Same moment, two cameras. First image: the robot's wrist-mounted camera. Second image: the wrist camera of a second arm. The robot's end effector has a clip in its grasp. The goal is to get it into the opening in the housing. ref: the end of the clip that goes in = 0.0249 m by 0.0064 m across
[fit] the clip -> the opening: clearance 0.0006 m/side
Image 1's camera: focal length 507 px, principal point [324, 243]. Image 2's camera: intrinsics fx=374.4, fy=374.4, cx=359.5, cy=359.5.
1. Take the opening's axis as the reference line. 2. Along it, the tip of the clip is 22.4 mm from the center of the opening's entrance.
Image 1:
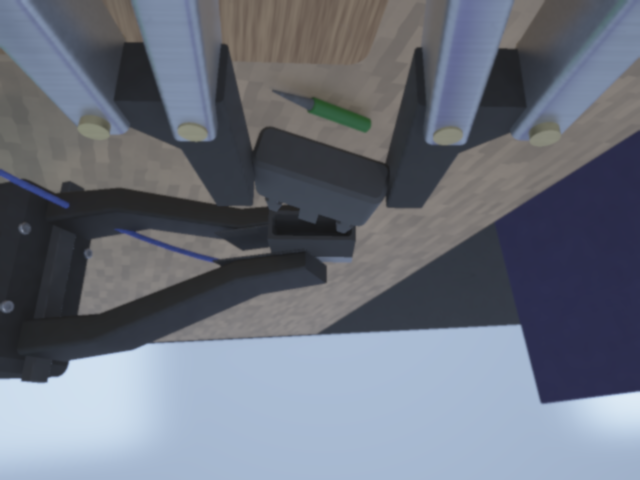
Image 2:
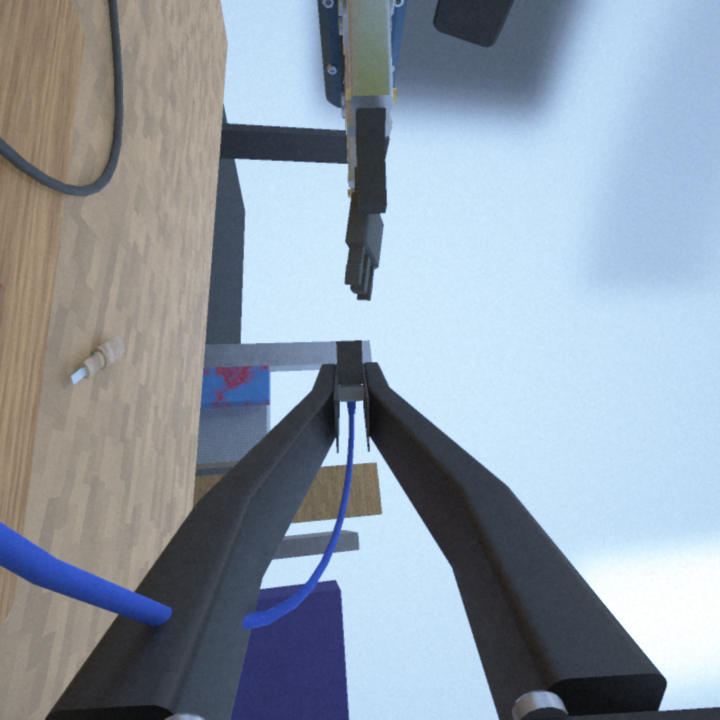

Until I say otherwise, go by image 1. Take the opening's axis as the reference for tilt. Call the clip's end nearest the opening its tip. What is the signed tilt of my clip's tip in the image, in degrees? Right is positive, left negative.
-4°
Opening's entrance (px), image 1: [312, 225]
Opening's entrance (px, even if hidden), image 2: [349, 344]
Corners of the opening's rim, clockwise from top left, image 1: [272, 214], [351, 215], [352, 236], [271, 235]

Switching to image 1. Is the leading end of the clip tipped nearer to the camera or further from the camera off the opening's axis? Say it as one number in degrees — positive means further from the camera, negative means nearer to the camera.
10

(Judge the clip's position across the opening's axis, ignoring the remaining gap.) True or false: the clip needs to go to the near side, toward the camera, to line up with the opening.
False
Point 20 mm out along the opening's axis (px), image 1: [311, 199]
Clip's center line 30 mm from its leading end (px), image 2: [366, 228]
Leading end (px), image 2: [358, 292]
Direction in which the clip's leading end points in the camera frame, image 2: [-0.12, 0.98, -0.14]
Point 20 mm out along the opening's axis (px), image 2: [347, 298]

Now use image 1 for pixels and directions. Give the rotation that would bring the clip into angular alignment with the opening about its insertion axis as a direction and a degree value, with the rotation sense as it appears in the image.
anticlockwise 16 deg

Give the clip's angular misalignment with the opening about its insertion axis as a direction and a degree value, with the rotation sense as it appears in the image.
clockwise 16 deg
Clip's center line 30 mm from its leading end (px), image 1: [318, 177]
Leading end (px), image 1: [310, 210]
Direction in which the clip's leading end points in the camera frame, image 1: [-0.09, 0.19, 0.98]
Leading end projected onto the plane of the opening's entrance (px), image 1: [310, 239]

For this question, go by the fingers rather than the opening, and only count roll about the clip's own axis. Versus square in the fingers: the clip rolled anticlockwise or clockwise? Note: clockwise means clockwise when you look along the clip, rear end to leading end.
Clockwise
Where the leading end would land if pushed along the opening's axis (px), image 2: [360, 343]
